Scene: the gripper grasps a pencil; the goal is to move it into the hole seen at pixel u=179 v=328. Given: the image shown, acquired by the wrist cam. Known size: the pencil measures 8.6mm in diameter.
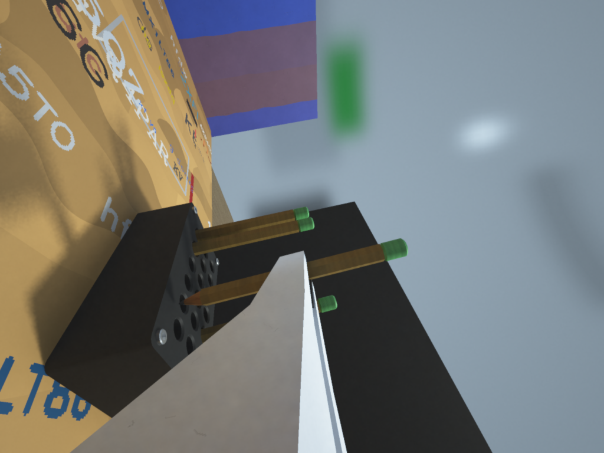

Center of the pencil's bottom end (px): x=179, y=303
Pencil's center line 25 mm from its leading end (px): x=228, y=291
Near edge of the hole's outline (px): x=174, y=330
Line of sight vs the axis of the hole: 67°
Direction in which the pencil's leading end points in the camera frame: [-0.97, 0.25, 0.05]
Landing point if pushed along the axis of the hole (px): x=174, y=304

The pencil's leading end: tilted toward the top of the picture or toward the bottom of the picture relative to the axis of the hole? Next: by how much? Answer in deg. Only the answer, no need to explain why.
0°

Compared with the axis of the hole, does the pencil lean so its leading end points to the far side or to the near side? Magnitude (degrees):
Far side, 9°

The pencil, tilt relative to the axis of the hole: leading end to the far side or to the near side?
Far side

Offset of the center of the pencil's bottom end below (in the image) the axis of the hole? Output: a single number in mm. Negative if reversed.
-11.4

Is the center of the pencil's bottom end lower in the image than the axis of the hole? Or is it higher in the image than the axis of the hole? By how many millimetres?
Higher, 11.4 mm
